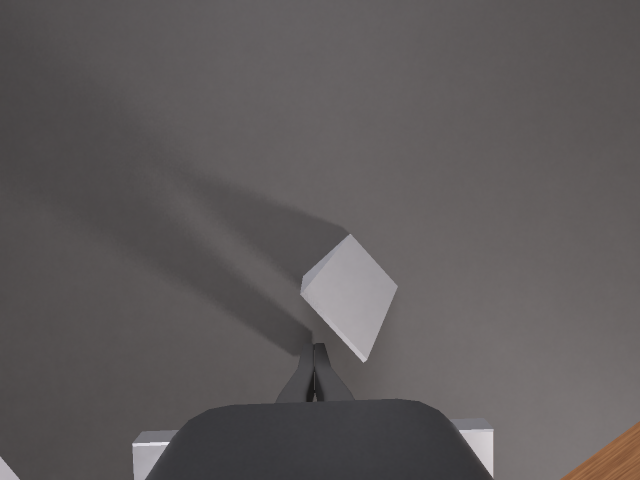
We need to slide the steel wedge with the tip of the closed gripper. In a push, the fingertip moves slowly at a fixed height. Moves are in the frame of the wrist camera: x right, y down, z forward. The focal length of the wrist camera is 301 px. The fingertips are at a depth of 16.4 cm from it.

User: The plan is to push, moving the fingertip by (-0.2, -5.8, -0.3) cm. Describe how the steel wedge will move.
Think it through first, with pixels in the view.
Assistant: The push goes from (314, 355) to (311, 250).
In the view, it goes mostly up.
The center of mass is at (346, 293). Projected to the push's height, it's at (344, 288).
The push's line passes left of the center of mass.
Pushing up, left of the center of mass, turns it clockwise.
Answer: It slides, and turns clockwise by about 35° (seen from above).

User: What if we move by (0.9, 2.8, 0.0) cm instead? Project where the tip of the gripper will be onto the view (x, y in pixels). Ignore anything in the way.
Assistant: (329, 406)

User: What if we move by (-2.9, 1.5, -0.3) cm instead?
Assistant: (260, 386)
